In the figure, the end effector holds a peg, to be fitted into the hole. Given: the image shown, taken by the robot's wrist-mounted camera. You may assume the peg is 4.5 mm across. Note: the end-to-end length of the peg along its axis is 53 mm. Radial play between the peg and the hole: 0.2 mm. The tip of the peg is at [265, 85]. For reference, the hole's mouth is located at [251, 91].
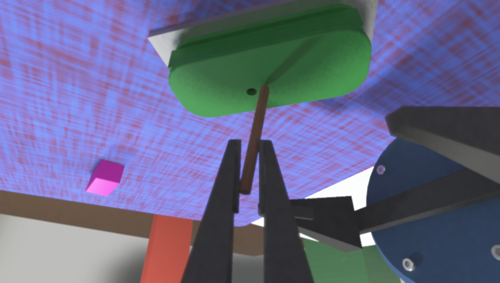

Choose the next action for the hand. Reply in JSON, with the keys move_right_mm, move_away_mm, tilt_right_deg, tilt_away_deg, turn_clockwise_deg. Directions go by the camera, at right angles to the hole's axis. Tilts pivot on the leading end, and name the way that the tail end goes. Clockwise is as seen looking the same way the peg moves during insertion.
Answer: {"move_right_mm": -6.5, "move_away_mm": 4.2, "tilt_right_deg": 10, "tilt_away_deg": 2, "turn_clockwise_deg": 0}
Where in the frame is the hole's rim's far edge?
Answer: [251, 95]
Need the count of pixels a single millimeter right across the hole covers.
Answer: 2.1
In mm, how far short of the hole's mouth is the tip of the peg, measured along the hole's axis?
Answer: 0.3 mm
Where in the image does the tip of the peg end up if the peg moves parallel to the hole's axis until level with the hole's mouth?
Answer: [265, 85]
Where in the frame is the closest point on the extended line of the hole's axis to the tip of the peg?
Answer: [251, 92]
